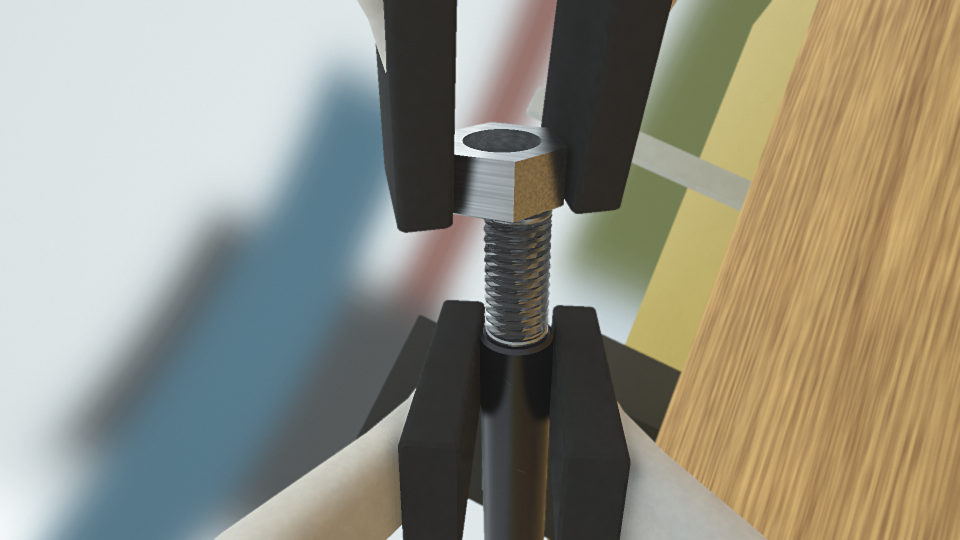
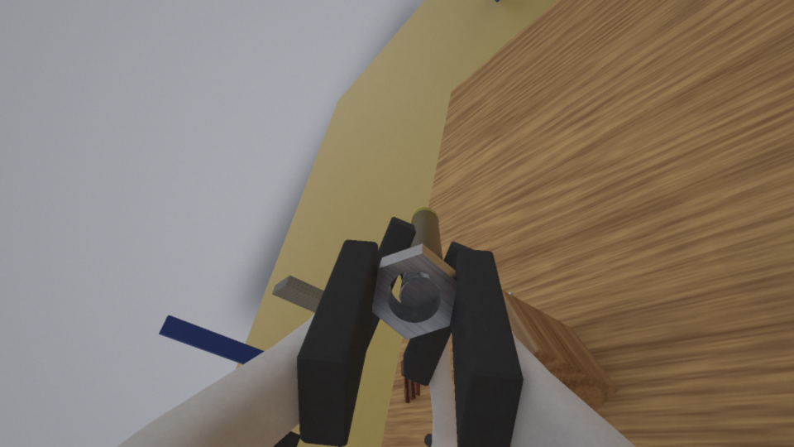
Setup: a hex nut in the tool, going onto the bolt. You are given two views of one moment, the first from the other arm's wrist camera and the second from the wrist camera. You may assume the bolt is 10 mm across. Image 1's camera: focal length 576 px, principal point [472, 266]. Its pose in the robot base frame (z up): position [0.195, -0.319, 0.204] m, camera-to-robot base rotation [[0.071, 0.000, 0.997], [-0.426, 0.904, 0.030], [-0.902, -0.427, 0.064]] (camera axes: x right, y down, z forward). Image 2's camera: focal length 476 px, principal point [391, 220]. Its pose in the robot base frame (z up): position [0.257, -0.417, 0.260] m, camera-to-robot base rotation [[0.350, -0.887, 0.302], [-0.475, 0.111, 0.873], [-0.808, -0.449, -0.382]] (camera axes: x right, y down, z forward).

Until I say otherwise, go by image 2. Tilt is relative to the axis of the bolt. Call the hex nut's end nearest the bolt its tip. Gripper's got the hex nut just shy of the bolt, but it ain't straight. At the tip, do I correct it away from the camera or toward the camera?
Away
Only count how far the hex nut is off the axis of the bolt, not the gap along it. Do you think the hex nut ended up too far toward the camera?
Yes
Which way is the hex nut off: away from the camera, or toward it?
toward
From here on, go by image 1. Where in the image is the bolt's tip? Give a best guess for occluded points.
[517, 207]
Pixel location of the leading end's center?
[500, 197]
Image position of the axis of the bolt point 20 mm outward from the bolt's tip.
[519, 57]
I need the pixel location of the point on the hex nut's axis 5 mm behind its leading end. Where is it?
[501, 164]
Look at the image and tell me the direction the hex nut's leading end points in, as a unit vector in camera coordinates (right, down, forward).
[0.01, 0.87, 0.49]
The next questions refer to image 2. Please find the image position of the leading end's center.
[415, 283]
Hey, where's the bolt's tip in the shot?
[420, 298]
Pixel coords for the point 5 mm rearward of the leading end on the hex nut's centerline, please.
[414, 291]
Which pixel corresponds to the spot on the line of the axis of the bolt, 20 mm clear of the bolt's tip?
[419, 333]
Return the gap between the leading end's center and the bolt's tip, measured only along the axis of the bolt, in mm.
0.4
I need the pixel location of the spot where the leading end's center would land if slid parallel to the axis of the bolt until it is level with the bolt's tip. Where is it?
[415, 283]
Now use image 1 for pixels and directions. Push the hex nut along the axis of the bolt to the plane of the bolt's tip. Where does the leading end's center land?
[500, 200]
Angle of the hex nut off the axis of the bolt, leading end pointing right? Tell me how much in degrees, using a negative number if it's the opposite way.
-1
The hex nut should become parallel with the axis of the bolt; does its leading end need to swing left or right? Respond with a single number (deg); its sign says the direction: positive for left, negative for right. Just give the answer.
-1
